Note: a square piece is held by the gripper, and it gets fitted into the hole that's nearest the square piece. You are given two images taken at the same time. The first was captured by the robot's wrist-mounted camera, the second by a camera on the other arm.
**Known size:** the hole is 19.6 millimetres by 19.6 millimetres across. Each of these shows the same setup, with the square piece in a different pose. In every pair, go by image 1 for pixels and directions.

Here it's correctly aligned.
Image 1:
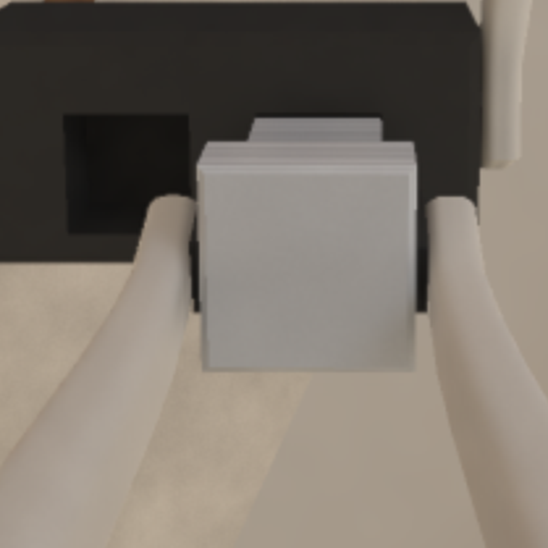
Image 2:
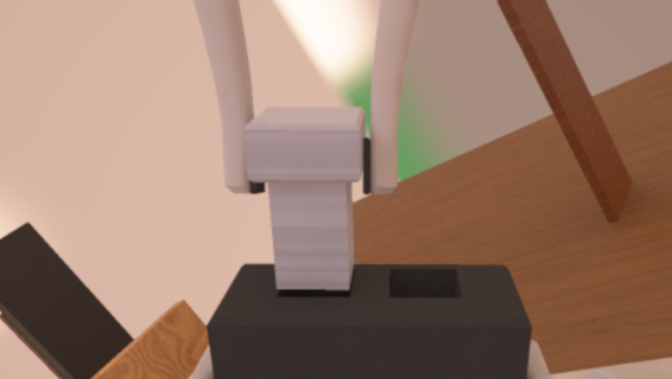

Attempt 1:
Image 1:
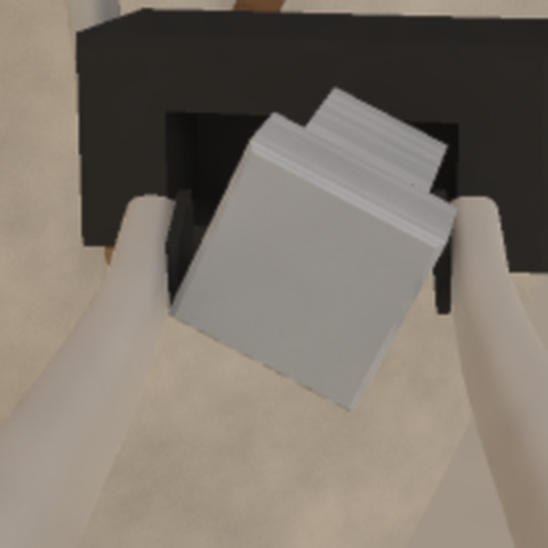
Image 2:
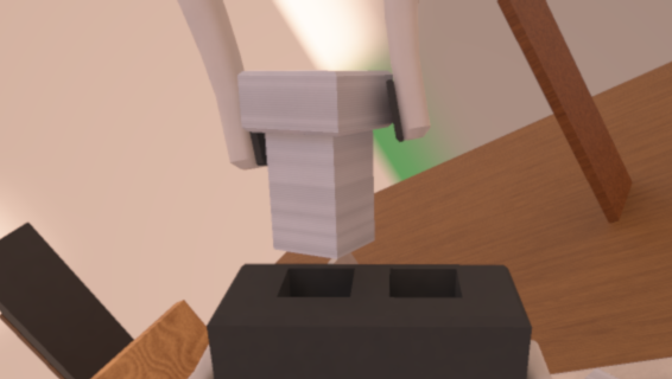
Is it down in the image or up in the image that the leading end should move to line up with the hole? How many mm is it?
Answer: Down, 5 mm
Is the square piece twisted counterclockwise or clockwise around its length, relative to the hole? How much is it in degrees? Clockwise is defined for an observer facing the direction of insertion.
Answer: Clockwise, 26°
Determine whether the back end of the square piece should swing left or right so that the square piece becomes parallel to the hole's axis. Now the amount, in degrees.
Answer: 0°
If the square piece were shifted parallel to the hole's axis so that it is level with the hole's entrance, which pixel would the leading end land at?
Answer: (378, 150)
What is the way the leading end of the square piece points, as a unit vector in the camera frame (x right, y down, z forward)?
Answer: [0.19, -0.25, 0.95]
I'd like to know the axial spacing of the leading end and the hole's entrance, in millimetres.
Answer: 13 mm

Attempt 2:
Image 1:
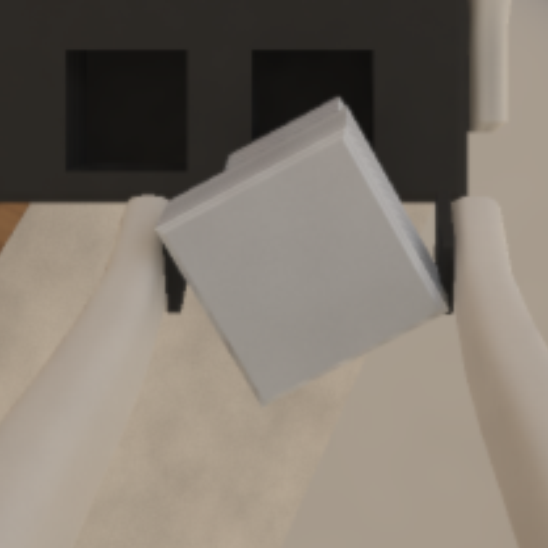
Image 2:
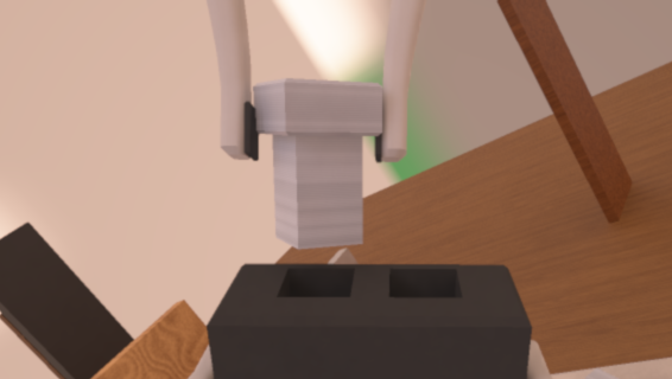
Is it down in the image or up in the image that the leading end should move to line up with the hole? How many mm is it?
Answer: Up, 10 mm
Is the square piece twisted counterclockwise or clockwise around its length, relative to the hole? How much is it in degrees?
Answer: Counterclockwise, 29°
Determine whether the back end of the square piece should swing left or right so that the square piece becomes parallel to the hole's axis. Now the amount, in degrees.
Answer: Right, 1°
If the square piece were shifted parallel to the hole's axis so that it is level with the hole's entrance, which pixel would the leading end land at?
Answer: (316, 174)
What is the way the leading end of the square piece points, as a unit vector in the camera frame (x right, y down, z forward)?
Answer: [0.01, -0.18, 0.98]
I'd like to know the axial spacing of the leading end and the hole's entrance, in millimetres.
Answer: 8 mm
